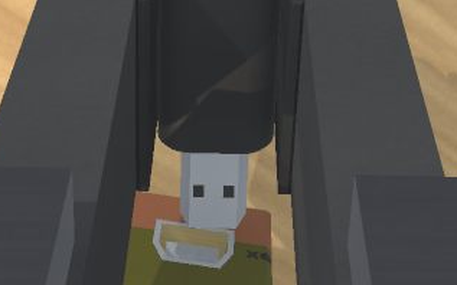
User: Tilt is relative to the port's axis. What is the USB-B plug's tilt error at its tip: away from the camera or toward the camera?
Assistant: The tip is off by 11° away from the camera.
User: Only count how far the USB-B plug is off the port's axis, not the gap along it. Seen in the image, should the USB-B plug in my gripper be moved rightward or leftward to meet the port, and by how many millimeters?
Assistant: Leftward, 2 mm
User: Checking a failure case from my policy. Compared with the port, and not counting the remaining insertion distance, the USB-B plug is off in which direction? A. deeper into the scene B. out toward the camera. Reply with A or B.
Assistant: A
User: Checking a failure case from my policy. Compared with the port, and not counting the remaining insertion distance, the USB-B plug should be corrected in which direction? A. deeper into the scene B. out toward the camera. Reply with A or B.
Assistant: B
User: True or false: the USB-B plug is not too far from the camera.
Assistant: False
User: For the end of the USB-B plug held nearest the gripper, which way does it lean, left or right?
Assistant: left
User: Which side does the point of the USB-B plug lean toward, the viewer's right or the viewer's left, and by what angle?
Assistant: The viewer's right, 6°
